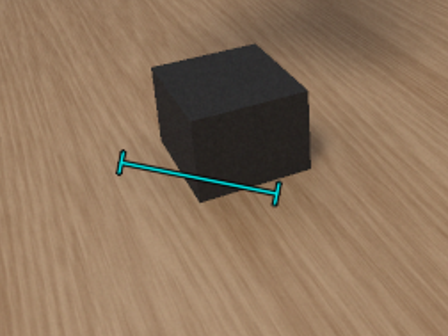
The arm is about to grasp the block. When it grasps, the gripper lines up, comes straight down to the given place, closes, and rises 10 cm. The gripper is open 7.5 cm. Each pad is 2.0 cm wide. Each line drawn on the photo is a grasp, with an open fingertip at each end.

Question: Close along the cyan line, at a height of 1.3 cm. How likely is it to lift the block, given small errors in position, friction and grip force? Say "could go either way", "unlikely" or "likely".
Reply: unlikely
